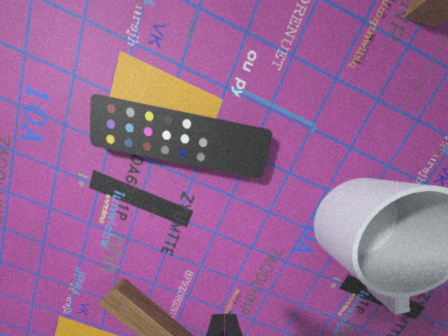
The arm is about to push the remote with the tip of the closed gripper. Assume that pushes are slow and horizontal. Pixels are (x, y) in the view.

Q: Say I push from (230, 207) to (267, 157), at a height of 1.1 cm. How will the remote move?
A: It slides, and turns counterclockwise by about 10° (seen from above).
